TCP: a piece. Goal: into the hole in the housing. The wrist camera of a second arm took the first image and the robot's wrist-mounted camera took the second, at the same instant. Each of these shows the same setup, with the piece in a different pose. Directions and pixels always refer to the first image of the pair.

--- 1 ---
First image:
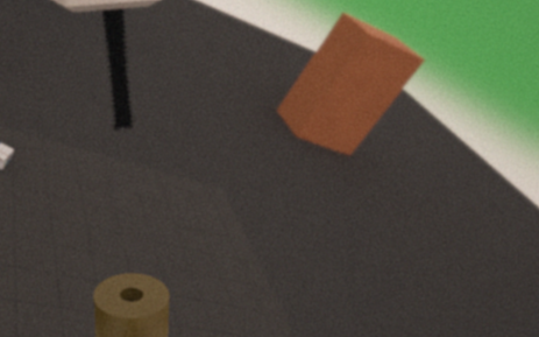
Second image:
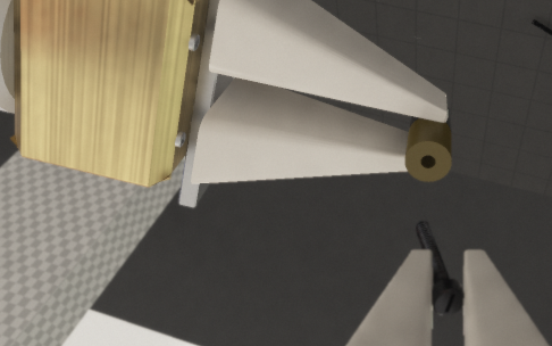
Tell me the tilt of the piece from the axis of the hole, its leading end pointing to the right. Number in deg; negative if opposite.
5
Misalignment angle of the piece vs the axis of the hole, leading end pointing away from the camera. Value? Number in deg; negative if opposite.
-14
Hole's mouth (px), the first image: [131, 294]
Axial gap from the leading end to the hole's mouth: 35.2 mm

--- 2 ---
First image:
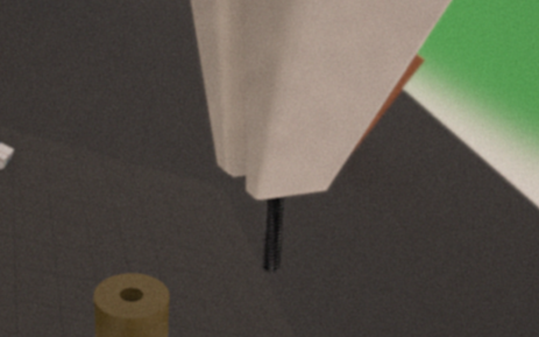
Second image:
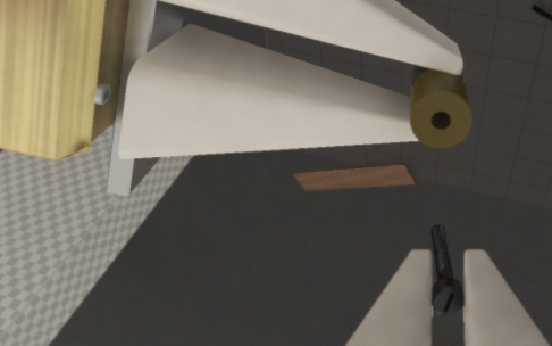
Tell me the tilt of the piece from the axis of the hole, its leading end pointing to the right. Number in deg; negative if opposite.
3
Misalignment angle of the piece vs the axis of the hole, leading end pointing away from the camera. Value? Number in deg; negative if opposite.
-2
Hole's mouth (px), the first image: [131, 294]
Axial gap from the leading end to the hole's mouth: 0.3 mm

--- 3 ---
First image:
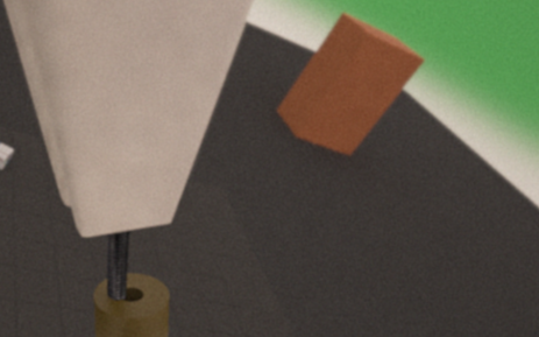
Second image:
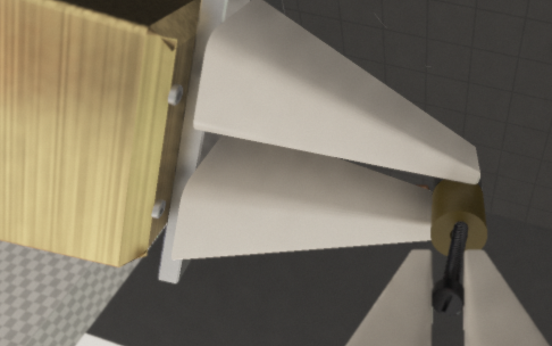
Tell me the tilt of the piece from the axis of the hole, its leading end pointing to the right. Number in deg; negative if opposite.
-2
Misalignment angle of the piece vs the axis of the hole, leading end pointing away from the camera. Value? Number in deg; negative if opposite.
7
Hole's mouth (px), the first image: [131, 294]
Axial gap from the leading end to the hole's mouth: 0.4 mm

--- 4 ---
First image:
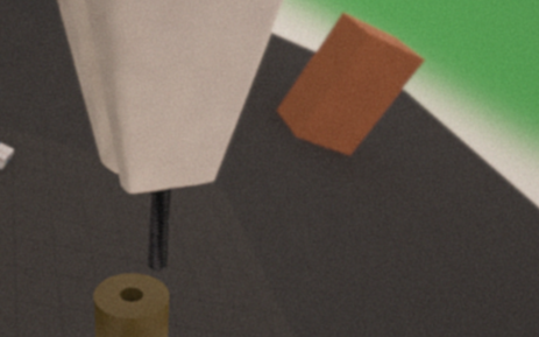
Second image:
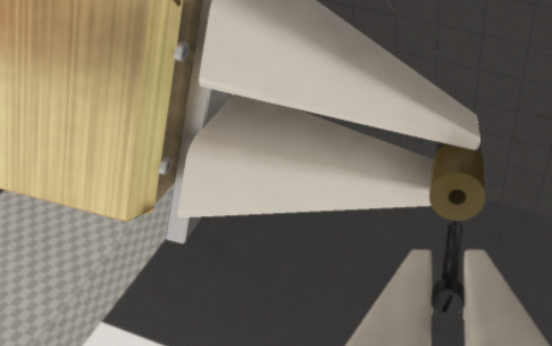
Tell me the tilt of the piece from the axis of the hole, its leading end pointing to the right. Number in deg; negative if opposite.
-1
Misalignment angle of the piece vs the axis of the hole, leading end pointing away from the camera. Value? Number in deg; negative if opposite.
2
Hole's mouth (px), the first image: [131, 294]
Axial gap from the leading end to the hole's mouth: 6.0 mm

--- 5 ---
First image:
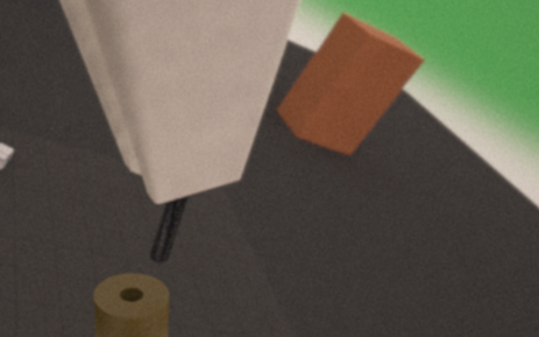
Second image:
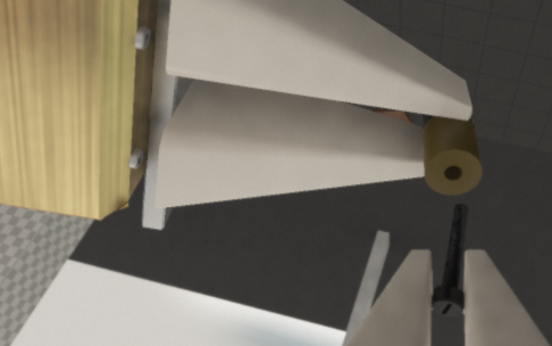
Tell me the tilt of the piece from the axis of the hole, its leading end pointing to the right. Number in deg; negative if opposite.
-13
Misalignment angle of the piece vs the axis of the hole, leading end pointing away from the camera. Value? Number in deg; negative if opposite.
7
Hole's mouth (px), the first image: [131, 294]
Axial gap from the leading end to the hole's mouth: 6.4 mm

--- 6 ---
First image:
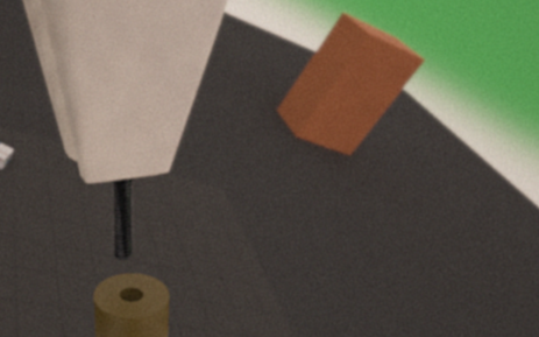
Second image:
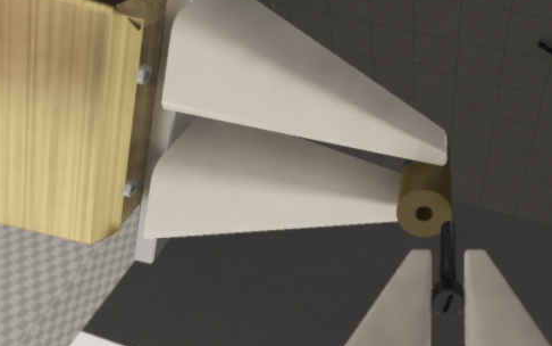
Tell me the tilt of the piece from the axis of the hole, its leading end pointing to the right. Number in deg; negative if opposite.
0
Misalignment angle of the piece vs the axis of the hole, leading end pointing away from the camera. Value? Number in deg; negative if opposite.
0
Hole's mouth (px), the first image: [131, 294]
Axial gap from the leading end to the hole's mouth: 5.3 mm
